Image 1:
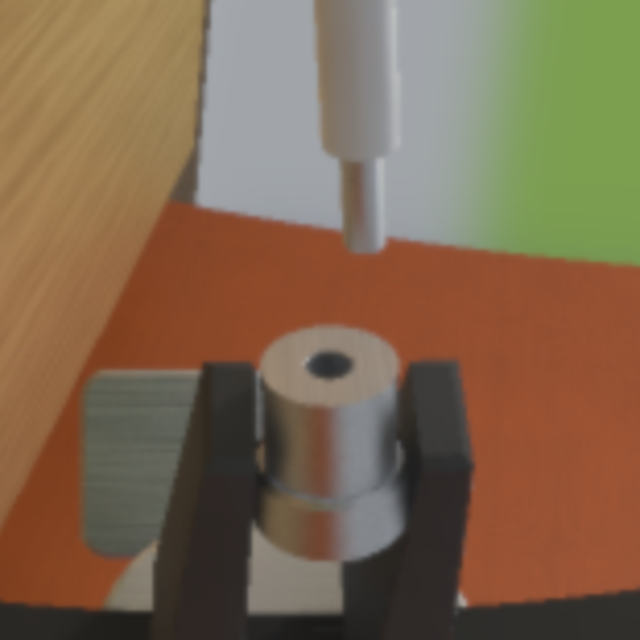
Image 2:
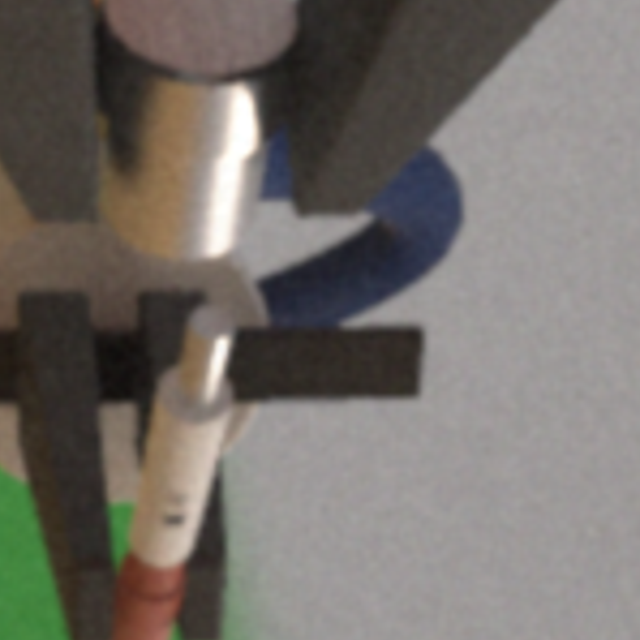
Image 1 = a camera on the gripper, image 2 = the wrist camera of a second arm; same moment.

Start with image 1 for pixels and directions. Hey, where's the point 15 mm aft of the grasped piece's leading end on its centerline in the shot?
(359, 125)
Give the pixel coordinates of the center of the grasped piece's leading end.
(364, 243)
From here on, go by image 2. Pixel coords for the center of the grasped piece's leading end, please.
(212, 322)
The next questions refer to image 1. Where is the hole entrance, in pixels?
(329, 364)
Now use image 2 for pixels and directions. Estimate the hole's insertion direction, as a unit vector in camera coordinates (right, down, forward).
[0.05, -0.72, -0.69]
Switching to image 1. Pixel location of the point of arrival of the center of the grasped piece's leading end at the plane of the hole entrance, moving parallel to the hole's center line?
(364, 338)
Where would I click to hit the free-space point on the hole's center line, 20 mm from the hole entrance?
(328, 214)
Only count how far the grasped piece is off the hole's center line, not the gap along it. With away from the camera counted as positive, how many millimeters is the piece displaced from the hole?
5.1 mm
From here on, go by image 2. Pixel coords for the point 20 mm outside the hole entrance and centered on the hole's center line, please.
(163, 326)
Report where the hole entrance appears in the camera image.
(179, 201)
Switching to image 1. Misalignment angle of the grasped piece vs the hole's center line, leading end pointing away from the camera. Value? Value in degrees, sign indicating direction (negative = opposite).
1
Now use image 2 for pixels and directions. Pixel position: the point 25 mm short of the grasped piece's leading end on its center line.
(181, 451)
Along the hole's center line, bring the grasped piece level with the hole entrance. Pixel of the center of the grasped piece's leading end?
(226, 238)
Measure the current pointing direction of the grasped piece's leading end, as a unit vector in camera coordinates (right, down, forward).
[0.09, -0.72, -0.69]
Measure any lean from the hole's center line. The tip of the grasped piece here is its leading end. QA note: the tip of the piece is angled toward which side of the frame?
Right
